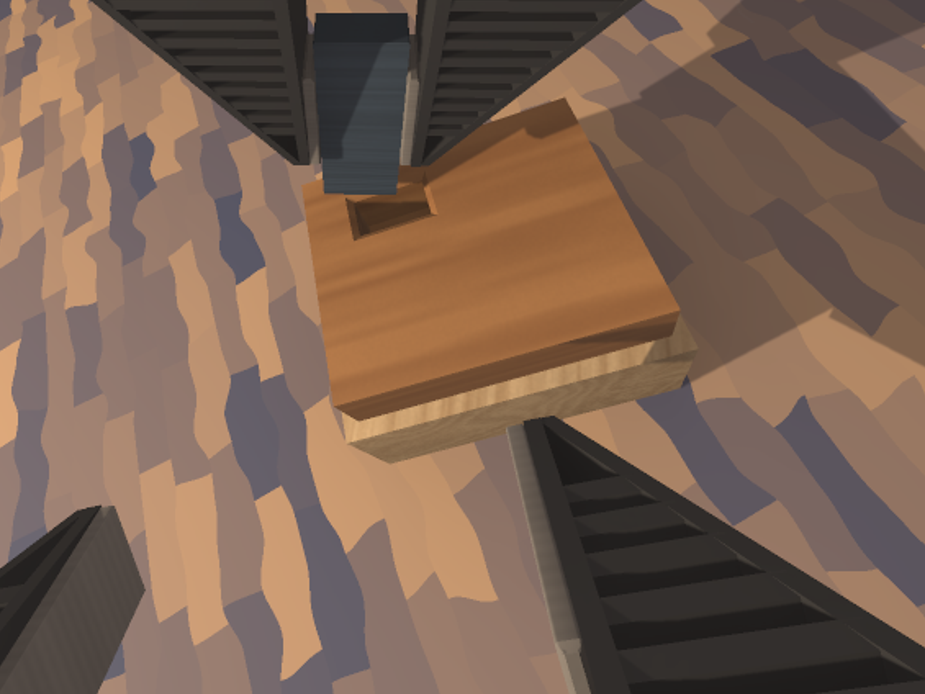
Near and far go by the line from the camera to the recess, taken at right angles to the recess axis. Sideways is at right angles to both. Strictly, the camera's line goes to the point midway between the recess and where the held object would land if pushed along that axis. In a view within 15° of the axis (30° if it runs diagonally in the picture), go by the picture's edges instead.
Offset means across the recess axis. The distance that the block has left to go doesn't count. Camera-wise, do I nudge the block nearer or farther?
nearer
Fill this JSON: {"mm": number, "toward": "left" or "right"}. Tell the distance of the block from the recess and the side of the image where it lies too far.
{"mm": 3, "toward": "left"}
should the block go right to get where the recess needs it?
yes
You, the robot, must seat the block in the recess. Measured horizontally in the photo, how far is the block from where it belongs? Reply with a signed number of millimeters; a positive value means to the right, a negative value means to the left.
-3 mm
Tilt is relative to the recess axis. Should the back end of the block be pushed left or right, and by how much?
Left, 17°
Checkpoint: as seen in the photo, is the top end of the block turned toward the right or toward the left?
right
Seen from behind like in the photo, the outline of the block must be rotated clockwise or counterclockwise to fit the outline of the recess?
counterclockwise
